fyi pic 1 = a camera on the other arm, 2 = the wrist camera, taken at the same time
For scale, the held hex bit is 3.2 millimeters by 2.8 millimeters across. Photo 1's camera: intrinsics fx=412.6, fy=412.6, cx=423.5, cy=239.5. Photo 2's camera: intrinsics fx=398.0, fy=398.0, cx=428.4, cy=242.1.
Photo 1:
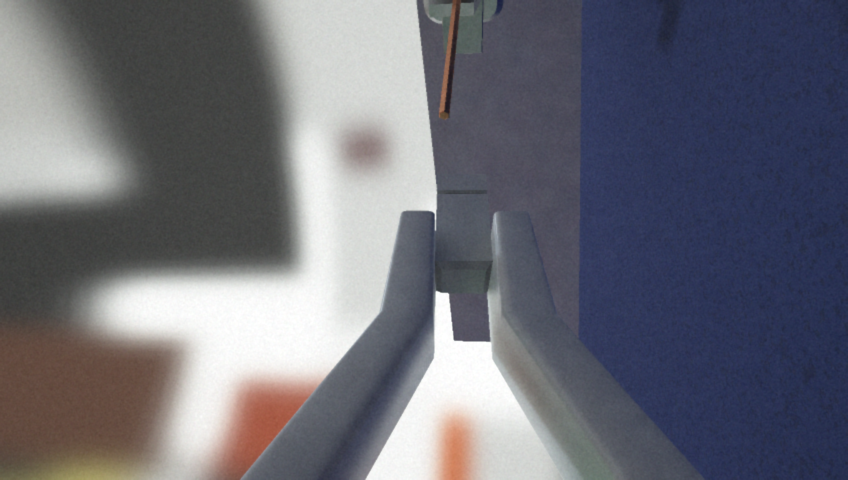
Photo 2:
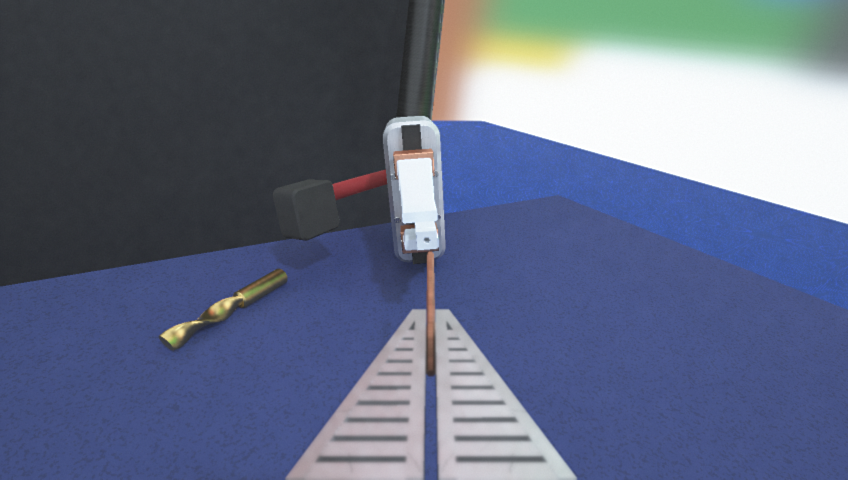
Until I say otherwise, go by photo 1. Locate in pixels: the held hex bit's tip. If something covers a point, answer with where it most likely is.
[444, 115]
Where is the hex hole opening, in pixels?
[460, 191]
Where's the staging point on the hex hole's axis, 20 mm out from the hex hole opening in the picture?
[459, 135]
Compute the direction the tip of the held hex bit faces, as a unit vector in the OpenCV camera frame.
[-0.10, 0.84, -0.54]
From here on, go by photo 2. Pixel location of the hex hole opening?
[426, 240]
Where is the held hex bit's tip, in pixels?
[430, 254]
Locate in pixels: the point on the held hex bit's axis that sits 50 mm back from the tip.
[430, 316]
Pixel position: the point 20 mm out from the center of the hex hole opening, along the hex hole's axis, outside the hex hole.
[429, 254]
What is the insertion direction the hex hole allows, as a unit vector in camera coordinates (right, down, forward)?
[-0.07, -0.36, 0.93]
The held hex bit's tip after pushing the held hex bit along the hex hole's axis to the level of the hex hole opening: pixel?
[426, 233]
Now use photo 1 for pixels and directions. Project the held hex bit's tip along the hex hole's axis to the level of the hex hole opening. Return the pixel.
[443, 192]
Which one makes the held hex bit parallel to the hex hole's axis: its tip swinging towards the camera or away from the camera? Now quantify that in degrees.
towards, 4 deg
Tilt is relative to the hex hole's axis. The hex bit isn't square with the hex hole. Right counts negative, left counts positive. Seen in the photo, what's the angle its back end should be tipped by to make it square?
4°
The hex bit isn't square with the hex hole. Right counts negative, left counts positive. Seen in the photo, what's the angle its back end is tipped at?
-4°
